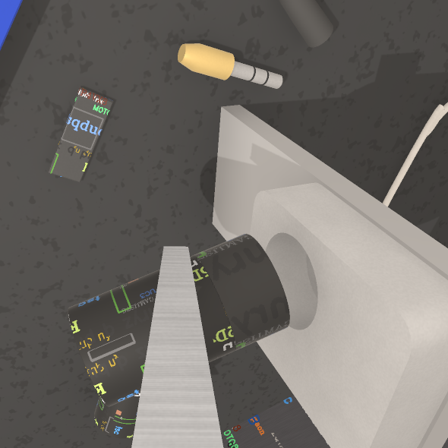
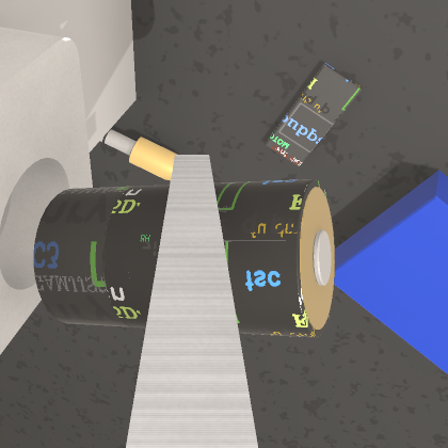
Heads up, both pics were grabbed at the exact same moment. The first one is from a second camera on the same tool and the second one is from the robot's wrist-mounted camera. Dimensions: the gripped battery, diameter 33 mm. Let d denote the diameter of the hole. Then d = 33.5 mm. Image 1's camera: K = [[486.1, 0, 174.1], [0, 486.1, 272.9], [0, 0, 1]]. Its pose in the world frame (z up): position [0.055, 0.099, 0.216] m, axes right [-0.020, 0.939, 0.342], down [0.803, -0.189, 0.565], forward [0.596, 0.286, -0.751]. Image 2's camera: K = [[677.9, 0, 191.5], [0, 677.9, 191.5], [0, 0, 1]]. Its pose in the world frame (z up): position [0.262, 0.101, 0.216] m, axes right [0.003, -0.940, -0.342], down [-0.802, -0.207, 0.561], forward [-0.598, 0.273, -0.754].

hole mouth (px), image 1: [288, 281]
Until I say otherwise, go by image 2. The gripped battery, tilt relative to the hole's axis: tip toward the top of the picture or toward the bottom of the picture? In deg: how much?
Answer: down, 12°
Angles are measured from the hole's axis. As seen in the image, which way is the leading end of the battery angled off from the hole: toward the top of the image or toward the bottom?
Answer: bottom
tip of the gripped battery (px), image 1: [265, 280]
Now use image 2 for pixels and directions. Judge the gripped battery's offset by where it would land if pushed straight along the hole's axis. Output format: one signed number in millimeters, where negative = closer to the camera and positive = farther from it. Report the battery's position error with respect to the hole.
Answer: 2
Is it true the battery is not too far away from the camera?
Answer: No
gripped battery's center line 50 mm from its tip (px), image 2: [268, 257]
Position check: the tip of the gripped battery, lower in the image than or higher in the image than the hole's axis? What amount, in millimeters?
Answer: lower, 5 mm
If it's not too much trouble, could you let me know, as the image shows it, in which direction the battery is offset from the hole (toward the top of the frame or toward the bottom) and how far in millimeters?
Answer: Toward the bottom of the frame, 5 mm
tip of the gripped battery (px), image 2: [73, 255]
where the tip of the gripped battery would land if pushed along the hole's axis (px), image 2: [34, 245]
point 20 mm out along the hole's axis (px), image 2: [109, 242]
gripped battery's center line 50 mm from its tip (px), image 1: [121, 342]
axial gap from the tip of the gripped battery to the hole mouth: 11 mm
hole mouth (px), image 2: [37, 223]
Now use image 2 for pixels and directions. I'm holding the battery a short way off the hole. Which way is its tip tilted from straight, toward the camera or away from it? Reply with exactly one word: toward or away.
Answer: away
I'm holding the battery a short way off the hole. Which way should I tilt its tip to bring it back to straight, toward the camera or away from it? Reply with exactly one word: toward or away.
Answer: toward
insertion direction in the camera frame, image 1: [0.94, -0.19, 0.29]
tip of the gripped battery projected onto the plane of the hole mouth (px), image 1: [294, 274]
